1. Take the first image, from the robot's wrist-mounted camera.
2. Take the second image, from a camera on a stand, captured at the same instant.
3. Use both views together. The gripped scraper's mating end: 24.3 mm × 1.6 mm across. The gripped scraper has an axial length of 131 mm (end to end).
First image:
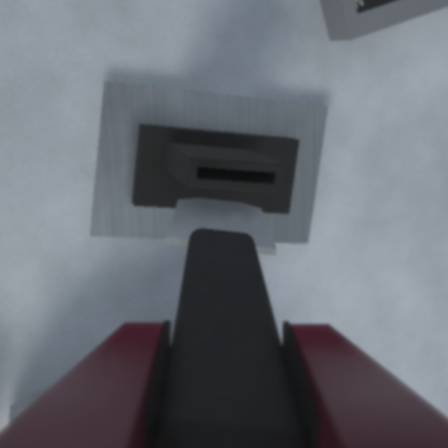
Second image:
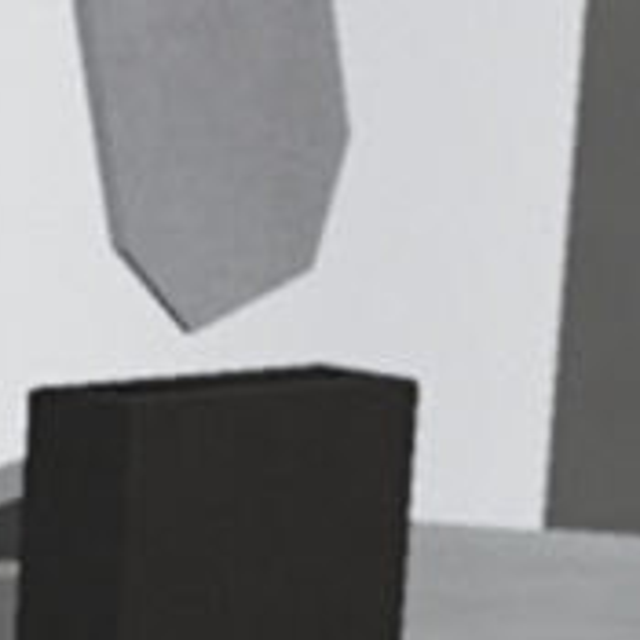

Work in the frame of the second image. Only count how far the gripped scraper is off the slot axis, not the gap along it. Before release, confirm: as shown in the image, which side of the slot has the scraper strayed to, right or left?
Right

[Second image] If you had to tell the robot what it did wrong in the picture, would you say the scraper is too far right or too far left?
I'd say it's too far right.

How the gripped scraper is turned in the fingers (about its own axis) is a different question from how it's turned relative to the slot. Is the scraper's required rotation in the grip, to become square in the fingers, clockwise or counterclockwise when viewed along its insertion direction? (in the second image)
Counterclockwise

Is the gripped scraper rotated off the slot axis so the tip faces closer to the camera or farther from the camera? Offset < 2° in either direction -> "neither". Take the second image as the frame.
farther

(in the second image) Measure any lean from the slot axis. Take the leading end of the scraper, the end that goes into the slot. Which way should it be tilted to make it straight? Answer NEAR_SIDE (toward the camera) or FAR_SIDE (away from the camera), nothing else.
NEAR_SIDE

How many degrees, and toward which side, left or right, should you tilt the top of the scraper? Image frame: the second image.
11.3 degrees, right

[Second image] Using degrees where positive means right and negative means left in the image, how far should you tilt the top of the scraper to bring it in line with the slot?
11.3°

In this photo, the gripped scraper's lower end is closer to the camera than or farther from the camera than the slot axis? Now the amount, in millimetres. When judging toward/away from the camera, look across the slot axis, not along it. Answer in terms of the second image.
closer, 10.3 mm

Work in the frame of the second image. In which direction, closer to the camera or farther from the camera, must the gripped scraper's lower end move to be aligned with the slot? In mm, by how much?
farther, 10.3 mm

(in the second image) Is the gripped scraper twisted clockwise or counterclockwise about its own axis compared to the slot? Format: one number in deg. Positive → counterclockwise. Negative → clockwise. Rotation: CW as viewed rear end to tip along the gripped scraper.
+0.5

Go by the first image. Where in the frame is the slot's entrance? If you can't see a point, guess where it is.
[237, 175]

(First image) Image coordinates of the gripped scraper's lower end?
[219, 201]

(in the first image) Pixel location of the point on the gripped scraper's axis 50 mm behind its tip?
[221, 243]

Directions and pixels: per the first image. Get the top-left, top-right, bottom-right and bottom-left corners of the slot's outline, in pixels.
[198, 166], [275, 172], [274, 183], [196, 178]

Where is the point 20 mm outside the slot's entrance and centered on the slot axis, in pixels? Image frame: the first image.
[259, 188]

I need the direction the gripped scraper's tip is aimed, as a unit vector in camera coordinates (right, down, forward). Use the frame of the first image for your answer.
[0.01, -0.14, 0.99]

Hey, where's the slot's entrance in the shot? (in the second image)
[230, 380]

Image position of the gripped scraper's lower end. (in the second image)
[249, 301]

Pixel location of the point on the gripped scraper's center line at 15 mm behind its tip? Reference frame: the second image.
[219, 89]

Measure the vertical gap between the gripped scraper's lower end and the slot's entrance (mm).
6.7 mm

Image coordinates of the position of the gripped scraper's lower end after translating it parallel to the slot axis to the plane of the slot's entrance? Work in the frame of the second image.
[243, 400]

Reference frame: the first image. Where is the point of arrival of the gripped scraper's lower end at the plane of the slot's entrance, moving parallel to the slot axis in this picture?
[212, 196]
